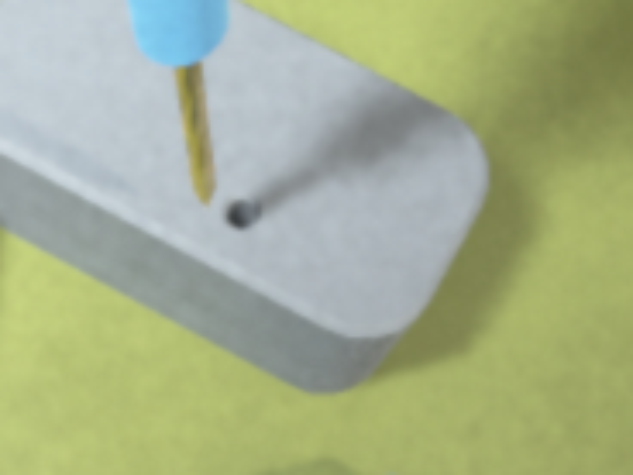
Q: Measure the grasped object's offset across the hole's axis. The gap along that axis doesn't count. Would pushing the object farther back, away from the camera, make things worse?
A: No
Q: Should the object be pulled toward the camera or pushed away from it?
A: pushed
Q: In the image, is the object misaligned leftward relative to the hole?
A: Yes
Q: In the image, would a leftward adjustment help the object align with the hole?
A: No
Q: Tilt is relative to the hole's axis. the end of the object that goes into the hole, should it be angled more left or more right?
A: left
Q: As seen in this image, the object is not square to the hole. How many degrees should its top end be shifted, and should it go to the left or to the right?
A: 11 degrees, to the right
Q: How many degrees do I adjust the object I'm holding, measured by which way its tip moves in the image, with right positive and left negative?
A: -11°
